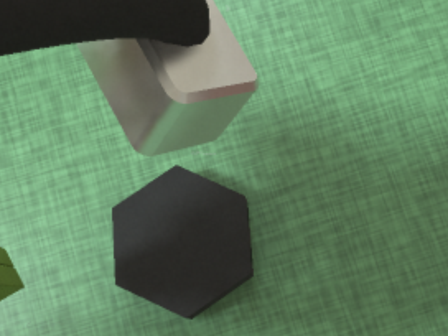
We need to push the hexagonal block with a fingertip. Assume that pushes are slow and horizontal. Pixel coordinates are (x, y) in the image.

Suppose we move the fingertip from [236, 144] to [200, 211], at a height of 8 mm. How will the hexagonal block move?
It slides along with almost no turn.

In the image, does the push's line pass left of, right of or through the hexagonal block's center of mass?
Through it

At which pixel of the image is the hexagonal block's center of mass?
[184, 242]

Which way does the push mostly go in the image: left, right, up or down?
down
